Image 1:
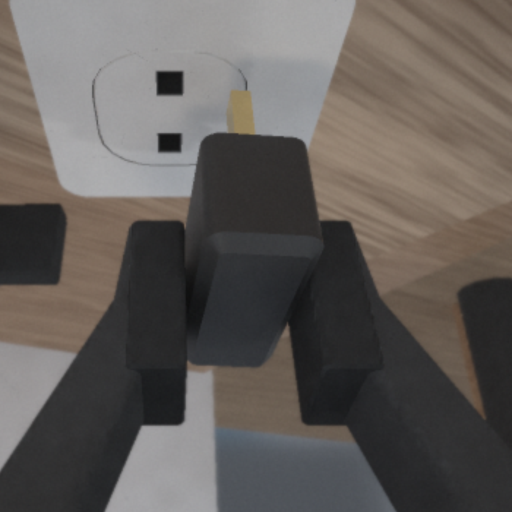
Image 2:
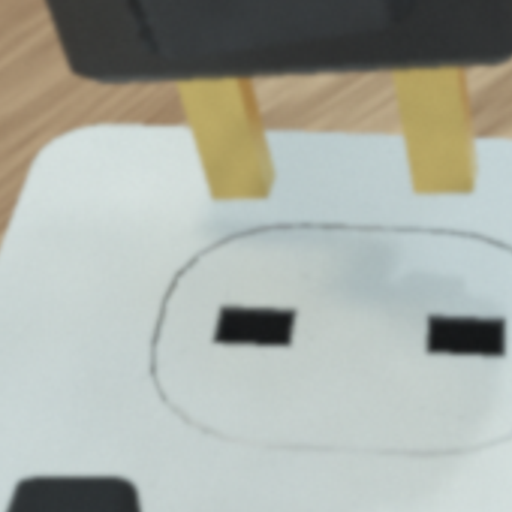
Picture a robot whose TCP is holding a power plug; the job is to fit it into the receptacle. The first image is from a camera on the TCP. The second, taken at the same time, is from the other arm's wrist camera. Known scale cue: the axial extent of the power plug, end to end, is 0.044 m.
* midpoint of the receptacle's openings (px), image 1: (169, 115)
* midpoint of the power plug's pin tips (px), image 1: (229, 137)
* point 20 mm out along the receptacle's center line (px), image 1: (169, 190)
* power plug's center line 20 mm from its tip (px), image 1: (234, 209)
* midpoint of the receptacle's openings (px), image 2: (360, 330)
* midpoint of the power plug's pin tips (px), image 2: (344, 188)
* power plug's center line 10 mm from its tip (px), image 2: (327, 109)
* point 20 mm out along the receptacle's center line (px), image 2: (357, 174)
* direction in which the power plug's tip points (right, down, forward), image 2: [0.16, 0.67, 0.72]
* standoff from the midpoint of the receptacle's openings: 8 mm
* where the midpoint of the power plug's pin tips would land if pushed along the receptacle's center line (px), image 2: (346, 248)
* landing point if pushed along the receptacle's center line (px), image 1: (227, 108)
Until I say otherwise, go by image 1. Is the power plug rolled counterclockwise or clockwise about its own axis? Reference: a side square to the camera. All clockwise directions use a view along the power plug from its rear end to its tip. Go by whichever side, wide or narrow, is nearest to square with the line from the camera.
clockwise
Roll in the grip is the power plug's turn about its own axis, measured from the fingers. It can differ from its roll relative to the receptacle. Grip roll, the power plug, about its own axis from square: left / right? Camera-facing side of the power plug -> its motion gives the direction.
right
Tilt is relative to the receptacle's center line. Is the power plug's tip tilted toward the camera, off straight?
No.
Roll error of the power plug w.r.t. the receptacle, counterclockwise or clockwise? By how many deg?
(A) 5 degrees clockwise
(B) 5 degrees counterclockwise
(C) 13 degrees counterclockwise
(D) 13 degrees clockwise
A
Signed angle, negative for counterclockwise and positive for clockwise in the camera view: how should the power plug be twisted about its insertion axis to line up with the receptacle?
-5°
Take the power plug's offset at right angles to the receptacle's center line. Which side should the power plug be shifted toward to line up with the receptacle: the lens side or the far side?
the far side
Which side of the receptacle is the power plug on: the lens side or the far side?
the lens side
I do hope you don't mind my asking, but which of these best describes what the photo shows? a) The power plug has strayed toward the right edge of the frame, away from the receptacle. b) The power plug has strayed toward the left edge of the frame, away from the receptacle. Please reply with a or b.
a
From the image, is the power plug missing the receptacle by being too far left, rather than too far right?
No
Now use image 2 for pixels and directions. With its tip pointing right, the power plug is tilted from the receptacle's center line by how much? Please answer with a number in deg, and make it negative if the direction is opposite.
9
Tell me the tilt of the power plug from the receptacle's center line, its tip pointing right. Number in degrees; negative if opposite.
9
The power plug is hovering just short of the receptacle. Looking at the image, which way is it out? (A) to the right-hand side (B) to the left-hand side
B
